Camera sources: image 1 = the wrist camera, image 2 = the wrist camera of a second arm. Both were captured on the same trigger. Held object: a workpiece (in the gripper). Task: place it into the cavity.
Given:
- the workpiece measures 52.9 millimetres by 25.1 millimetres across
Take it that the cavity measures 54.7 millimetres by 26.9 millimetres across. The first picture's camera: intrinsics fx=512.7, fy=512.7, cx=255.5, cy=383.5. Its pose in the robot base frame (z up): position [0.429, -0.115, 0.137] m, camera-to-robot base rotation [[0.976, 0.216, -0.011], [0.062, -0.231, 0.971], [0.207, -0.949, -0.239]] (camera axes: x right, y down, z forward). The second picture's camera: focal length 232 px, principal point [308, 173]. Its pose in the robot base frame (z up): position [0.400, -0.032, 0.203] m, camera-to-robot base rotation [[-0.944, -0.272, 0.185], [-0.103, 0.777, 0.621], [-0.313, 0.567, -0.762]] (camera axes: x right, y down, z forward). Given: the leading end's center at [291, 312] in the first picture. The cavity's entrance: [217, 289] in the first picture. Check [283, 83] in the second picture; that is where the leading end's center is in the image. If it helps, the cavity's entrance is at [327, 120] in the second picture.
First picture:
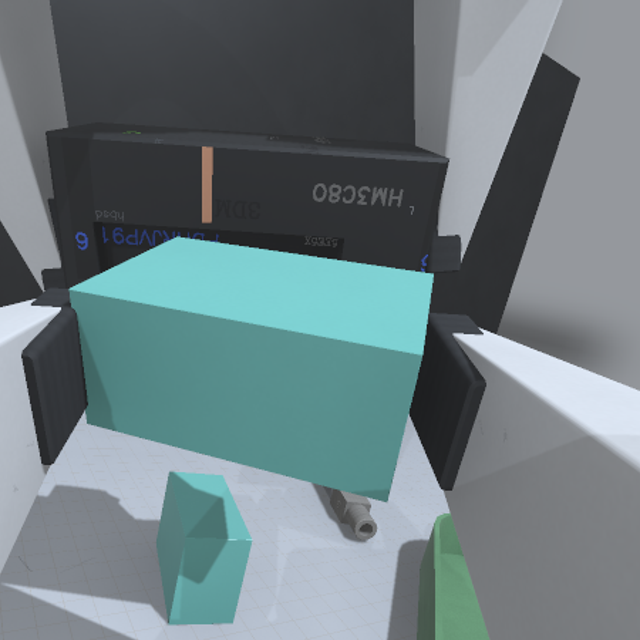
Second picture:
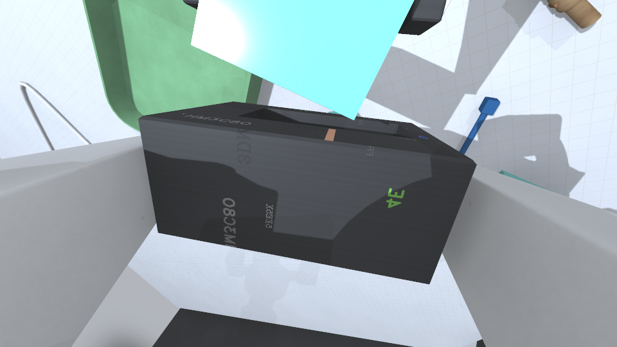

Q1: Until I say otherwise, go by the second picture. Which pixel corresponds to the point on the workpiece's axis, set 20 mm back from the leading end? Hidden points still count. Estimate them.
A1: [305, 20]

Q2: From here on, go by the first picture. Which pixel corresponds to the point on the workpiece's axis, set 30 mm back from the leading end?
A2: [242, 375]

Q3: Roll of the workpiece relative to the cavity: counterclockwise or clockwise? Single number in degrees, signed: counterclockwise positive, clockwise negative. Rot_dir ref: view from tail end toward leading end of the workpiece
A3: 0

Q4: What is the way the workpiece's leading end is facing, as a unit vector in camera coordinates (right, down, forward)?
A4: [0.33, -0.46, 0.83]

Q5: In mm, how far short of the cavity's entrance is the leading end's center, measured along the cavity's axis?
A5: 10.8 mm

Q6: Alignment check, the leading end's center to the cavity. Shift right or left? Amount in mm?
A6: Left, 16.8 mm

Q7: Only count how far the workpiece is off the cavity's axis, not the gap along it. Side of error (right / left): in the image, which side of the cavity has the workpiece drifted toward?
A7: Right

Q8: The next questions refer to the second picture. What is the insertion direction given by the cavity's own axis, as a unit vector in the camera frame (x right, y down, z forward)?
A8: [-0.10, 0.92, 0.37]

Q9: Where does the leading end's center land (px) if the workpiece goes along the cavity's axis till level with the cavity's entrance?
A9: [281, 114]

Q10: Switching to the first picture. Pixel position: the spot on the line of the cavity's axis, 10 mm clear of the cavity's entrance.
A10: [213, 304]

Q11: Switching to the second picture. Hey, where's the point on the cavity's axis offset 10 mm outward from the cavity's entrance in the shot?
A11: [331, 90]

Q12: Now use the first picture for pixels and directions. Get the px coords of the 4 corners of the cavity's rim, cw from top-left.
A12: [92, 221], [344, 238], [328, 349], [103, 334]

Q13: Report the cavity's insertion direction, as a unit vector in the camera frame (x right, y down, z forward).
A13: [0.03, -0.50, 0.87]

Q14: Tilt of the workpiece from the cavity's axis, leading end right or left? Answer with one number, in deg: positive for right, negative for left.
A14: +17

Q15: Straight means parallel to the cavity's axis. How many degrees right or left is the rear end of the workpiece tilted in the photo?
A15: 17° left.

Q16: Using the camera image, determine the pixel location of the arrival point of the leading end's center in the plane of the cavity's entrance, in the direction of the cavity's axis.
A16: [290, 295]

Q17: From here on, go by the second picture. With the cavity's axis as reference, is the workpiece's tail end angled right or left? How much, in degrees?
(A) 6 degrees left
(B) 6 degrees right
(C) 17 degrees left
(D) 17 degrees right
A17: D

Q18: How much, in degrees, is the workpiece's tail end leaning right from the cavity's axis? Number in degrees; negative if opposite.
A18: +17

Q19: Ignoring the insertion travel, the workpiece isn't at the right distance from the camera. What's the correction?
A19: Bring it closer to the camera.
